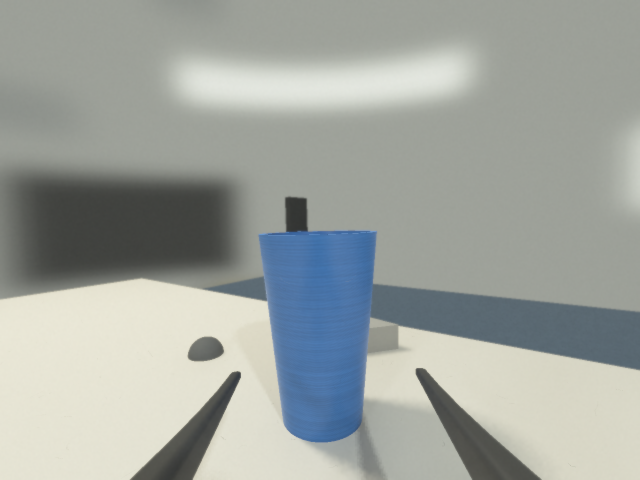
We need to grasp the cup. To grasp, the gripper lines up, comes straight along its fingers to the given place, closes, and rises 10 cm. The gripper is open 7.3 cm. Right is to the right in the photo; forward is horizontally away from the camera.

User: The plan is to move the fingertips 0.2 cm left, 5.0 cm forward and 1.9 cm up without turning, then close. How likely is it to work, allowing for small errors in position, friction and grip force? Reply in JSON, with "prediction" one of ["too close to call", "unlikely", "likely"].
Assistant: {"prediction": "likely"}

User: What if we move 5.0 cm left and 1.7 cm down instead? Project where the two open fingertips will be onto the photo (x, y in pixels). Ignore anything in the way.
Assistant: (126, 418) and (297, 415)

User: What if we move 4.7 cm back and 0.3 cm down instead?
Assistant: (197, 470) and (469, 466)
